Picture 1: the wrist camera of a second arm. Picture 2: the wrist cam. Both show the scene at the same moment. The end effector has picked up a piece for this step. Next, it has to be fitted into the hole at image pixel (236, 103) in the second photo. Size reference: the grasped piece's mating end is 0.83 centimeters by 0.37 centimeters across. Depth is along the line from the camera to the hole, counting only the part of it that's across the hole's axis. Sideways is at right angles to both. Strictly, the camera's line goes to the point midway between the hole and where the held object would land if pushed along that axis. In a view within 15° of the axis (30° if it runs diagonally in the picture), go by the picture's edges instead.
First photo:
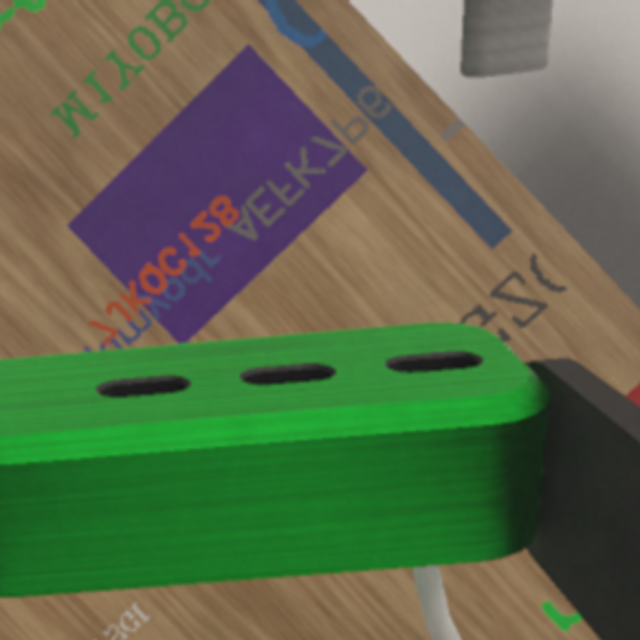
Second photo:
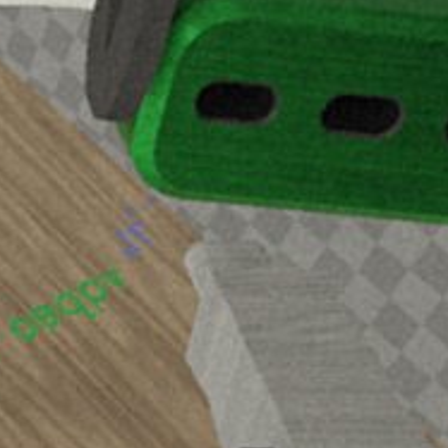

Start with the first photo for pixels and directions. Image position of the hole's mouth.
[433, 361]
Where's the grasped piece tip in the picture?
[503, 71]
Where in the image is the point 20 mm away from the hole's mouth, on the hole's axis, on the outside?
[446, 164]
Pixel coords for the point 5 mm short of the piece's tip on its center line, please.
[507, 16]
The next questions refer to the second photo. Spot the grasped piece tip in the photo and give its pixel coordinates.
[224, 255]
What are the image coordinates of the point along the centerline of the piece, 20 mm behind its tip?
[280, 366]
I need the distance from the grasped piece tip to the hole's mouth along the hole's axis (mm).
27.0
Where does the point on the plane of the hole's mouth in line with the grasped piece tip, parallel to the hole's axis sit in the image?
[167, 142]
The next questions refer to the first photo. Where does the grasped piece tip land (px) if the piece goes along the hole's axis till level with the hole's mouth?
[482, 337]
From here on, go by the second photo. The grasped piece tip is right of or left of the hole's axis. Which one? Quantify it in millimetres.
8.6 mm left
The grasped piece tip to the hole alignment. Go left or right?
right
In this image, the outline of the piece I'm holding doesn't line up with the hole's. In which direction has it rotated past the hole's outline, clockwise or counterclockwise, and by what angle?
Counterclockwise, 5°.
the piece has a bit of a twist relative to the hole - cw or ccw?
ccw
